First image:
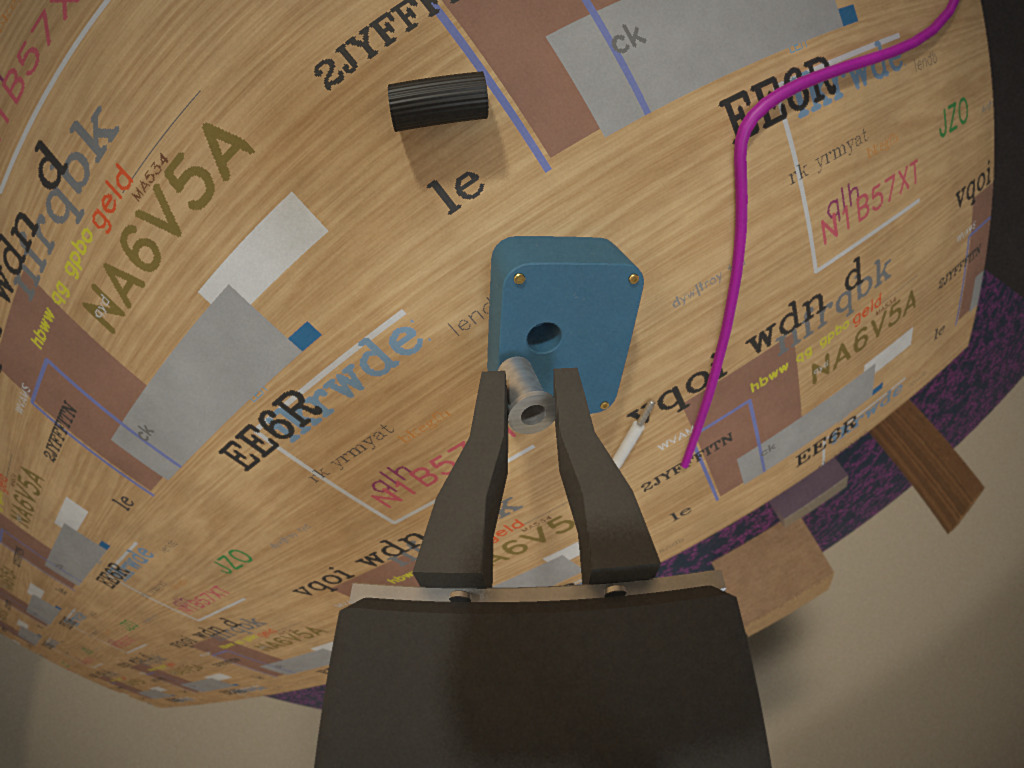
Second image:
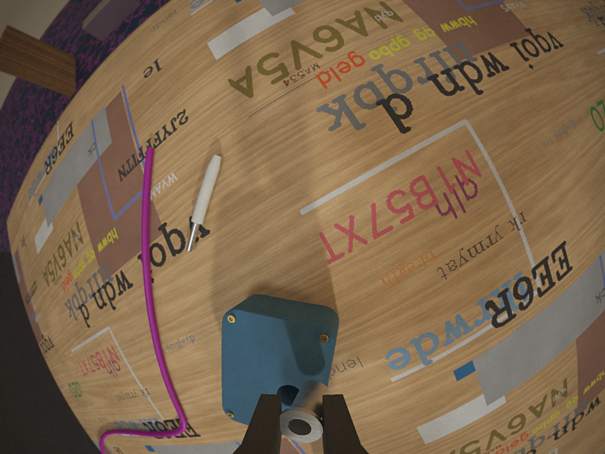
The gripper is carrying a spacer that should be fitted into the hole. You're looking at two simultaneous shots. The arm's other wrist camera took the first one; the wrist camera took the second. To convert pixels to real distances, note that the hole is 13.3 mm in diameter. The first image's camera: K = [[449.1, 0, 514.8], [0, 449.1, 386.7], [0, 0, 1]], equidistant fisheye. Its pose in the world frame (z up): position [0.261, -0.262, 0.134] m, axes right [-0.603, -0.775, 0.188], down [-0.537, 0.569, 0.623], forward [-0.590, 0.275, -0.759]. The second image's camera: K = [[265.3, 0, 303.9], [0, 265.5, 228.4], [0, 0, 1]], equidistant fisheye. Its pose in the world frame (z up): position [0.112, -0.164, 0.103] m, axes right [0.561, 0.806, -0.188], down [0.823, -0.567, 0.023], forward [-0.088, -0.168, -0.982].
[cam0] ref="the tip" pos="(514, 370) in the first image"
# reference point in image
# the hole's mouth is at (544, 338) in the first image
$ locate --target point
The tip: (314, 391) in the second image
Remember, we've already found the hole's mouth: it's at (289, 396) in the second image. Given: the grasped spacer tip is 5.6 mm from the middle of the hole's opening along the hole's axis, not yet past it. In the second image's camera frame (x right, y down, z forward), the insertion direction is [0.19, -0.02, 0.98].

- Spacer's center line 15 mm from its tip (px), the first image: (525, 396)
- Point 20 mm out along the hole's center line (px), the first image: (558, 370)
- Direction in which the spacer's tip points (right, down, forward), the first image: [-0.25, -0.61, 0.75]
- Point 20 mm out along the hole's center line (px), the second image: (278, 421)
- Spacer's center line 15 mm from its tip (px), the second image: (306, 411)
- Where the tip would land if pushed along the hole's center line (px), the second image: (316, 385)
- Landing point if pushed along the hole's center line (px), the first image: (512, 362)
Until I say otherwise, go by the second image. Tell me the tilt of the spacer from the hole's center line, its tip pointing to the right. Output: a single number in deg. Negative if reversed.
3.8
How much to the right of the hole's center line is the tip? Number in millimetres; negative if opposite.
10
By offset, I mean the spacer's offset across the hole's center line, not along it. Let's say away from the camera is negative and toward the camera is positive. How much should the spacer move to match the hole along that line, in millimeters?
-12 mm
